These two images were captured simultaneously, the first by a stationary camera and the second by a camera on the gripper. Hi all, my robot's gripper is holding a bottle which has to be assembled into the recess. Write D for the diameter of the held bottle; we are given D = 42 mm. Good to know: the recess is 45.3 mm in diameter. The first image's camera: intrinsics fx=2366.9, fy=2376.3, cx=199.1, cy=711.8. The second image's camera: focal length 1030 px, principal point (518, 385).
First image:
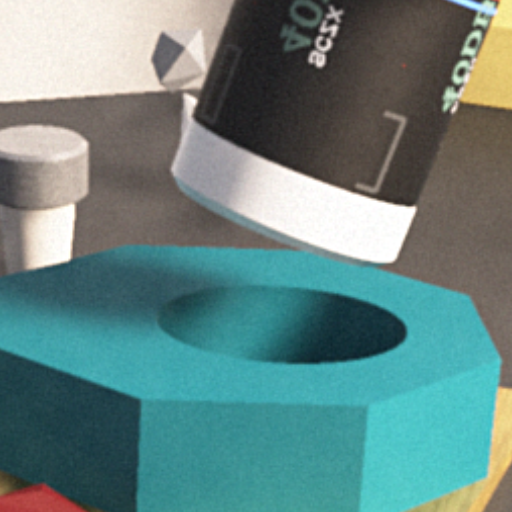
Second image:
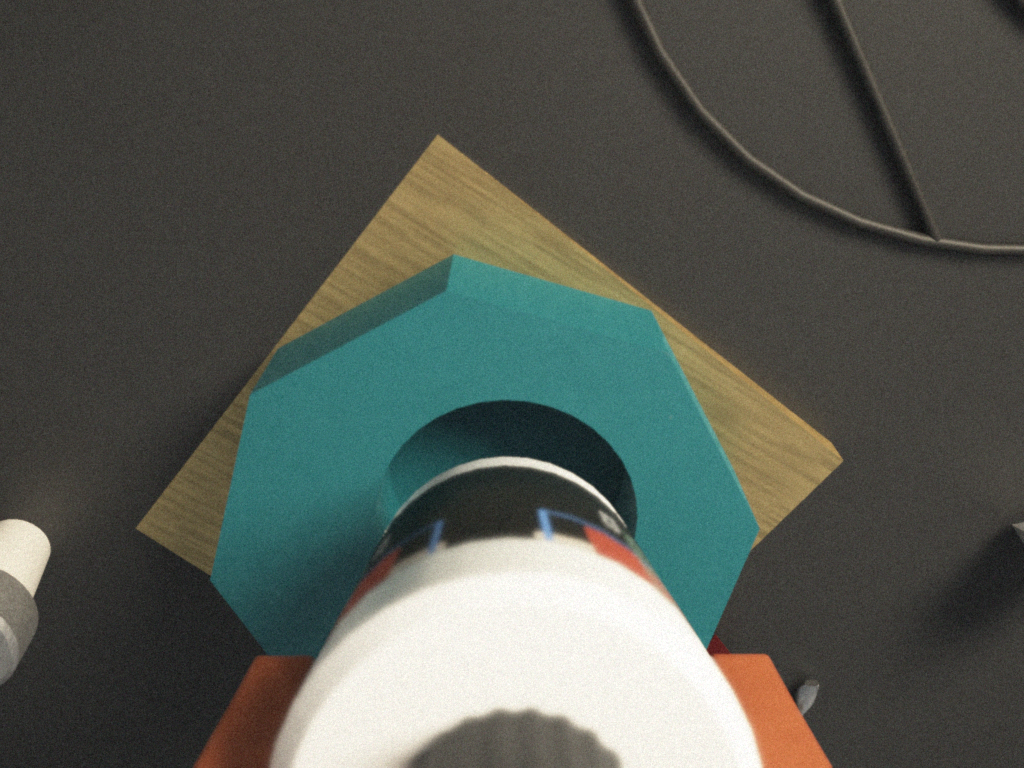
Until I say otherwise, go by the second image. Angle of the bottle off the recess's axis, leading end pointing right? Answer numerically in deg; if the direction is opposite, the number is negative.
-1
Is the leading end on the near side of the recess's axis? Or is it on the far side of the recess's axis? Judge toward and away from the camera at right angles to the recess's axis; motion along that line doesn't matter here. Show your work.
The second image: leading end at (506, 587), recess at (506, 520)
The first image: leading end at (279, 223), recess at (281, 323)
Let g be the gap along the axis, d the offset away from the second image's camera, and s the offset to the right in the second image
s ≈ 0.1 mm
In the second image it looks 10.6 mm out along the axis: 0.5 g + 0.87 d = 10.6
In the first image it looks 17.1 mm out along the axis: 0.95 g - 0.11 d - 0.28 s = 17.1
Solving: g = 18.2 mm, d = 1.7 mm
Answer: far side
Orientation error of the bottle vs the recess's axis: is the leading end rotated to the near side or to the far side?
far side
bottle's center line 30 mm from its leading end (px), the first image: (343, 58)
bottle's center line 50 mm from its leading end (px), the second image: (511, 705)
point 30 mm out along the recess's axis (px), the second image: (505, 623)
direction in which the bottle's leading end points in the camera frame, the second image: [-0.02, -0.06, 1.00]
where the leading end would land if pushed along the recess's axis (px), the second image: (507, 529)
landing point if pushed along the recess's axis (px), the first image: (272, 323)
